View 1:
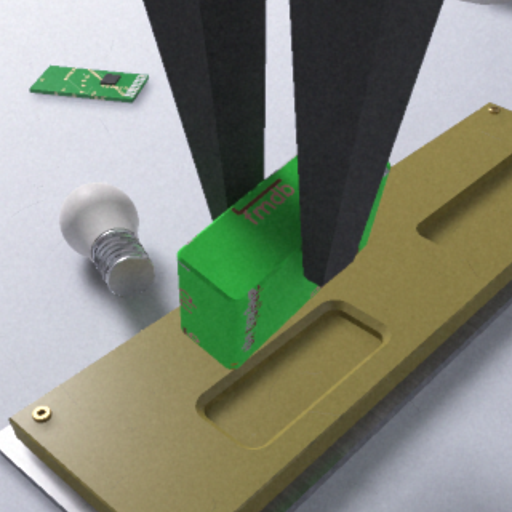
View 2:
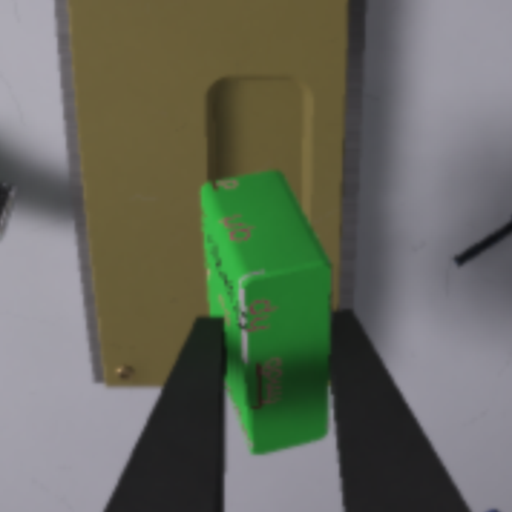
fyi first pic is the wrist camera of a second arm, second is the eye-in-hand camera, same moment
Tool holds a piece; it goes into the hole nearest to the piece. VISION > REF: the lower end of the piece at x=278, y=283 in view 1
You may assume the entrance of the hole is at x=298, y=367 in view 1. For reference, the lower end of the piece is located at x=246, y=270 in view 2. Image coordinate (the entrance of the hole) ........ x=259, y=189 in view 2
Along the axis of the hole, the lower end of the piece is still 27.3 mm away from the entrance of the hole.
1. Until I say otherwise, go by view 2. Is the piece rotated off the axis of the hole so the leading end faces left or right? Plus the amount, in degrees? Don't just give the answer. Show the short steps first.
Leading end at x=246, y=270
20 mm back along its center line: x=276, y=340
If it were straight, that would be at x=245, y=330
The difference has a component of 30.9 px right
At about 5.64 px/mm, that's 30.9 / 5.64 = 5.5 mm
Its tail end leans asin(5.5 / 20) = 16° that way, so its leading end points left
=> Left, 16 degrees
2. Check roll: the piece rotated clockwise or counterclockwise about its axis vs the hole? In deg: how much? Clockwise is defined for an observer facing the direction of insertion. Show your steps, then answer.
Across its leading end, its midline runs from x=209, y=277 to x=281, y=262
Matched to the hole, that would run from x=209, y=276 to x=281, y=263
So it's rolled about 2° counterclockwise
=> Counterclockwise, 2 degrees
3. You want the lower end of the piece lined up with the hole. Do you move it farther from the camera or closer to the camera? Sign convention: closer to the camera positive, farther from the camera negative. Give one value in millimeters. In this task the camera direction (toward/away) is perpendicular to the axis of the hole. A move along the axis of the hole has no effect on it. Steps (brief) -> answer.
View 2: leading end at x=246, y=270, hole at x=259, y=189
View 1: leading end at x=278, y=283, hole at x=298, y=367
Let g be the gap along the axis, d the offset away from view 2's camera, and s the offset to the right in view 2
s ≈ -2.9 mm
In view 2 it looks 15.6 mm out along the axis: 0.47 g + 0.88 d + 0.01 s = 15.6
In view 1 it looks 18.5 mm out along the axis: 0.69 g - 0.53 d - 0.49 s = 18.5
Solving: g = 27.2 mm, d = 3.2 mm
=> 3.2
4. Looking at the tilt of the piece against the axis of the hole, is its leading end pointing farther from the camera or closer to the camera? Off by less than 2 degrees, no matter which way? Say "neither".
Closer
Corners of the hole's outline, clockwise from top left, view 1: x=196, y=405, x=334, y=300, x=389, y=333, x=254, y=448
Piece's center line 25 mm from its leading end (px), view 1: x=289, y=213
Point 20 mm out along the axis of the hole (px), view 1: x=297, y=306
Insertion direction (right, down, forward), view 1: [-0.03, 0.70, 0.71]
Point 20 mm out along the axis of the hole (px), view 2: x=260, y=237
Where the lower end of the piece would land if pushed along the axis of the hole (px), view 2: x=246, y=202
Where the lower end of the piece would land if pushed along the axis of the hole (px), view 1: x=280, y=368
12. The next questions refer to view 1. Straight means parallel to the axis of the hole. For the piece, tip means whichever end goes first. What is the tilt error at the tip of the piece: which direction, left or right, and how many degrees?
Left, 6°
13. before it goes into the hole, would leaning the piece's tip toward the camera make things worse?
no
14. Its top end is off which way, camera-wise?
Toward the camera.
